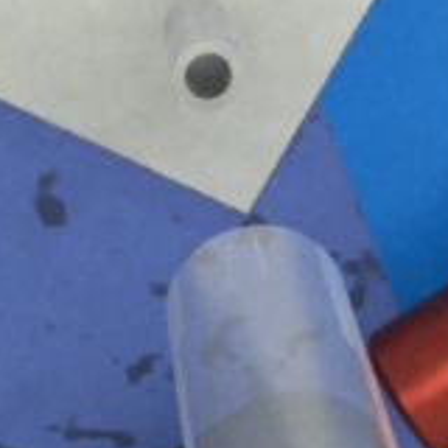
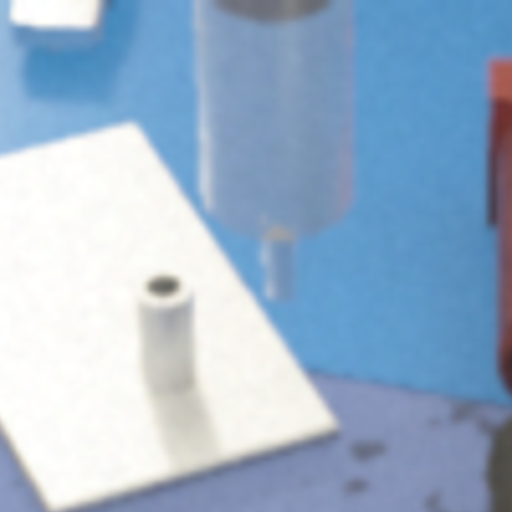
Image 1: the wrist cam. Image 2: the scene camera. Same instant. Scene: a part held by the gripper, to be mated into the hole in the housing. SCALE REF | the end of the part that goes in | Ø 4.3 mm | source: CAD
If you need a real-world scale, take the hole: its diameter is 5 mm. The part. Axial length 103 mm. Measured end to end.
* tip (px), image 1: [240, 241]
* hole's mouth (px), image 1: [208, 76]
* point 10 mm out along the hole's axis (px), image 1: [217, 113]
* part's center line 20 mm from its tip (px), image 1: [261, 332]
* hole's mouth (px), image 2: [163, 286]
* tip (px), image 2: [281, 294]
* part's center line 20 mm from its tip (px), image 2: [277, 160]
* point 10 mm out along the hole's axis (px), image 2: [159, 221]
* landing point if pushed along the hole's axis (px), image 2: [281, 324]
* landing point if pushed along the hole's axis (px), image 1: [236, 222]
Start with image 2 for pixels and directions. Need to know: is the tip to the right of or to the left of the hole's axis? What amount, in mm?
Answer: 14.9 mm right
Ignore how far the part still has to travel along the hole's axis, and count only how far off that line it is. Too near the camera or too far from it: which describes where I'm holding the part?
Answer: Too near the camera.
